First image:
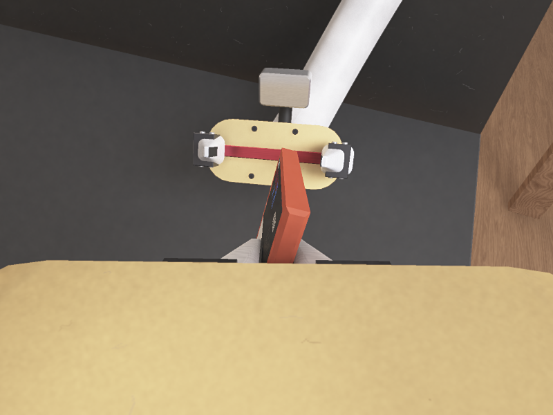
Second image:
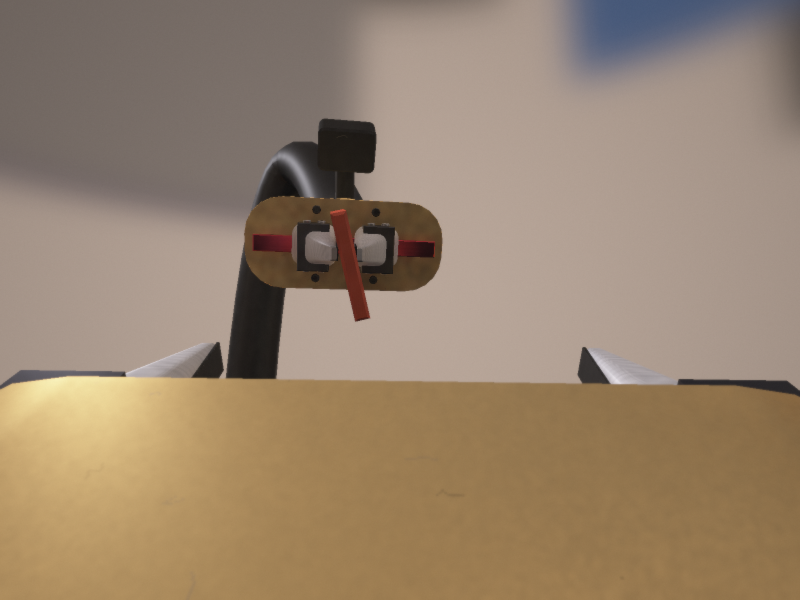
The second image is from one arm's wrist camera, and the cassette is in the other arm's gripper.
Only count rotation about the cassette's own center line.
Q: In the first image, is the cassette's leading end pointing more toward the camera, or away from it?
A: away
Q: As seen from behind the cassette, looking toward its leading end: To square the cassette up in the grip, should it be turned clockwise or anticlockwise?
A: anticlockwise
